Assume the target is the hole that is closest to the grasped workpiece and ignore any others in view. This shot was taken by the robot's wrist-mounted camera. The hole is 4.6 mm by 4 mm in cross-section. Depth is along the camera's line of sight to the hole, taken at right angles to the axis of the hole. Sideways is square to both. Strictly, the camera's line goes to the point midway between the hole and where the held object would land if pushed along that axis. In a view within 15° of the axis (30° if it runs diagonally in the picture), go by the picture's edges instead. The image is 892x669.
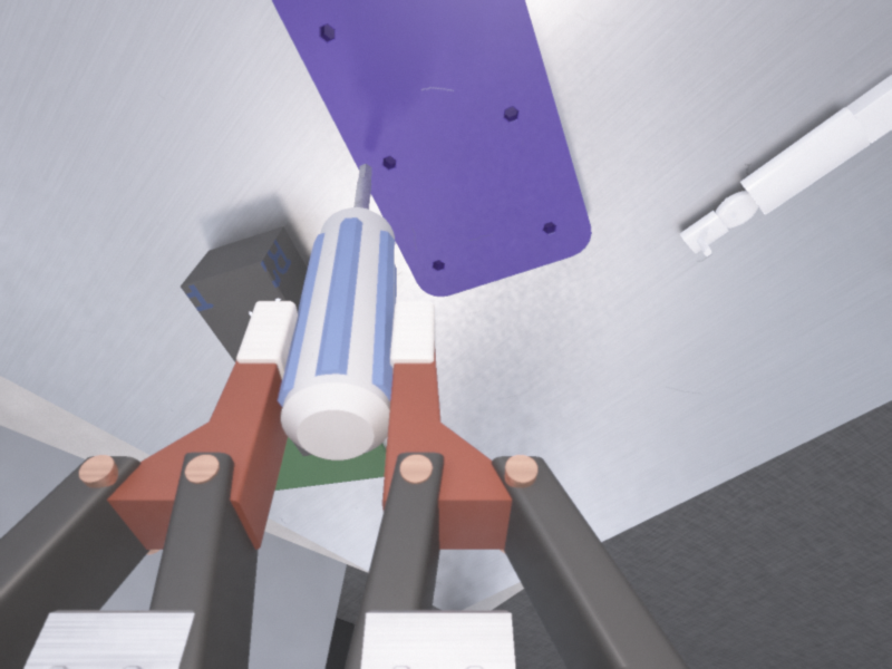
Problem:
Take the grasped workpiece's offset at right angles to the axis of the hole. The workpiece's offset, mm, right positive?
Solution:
-5.9 mm

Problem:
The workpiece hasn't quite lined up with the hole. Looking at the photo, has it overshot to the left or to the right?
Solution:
It has overshot to the left.

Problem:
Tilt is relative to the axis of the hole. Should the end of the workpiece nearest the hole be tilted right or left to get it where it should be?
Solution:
right

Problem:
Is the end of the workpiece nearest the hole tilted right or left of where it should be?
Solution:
left
